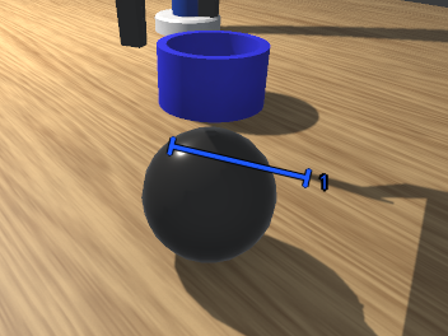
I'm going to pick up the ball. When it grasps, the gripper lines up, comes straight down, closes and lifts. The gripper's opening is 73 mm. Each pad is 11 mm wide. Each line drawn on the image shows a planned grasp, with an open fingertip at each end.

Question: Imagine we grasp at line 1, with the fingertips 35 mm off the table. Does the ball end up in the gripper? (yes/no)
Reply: no
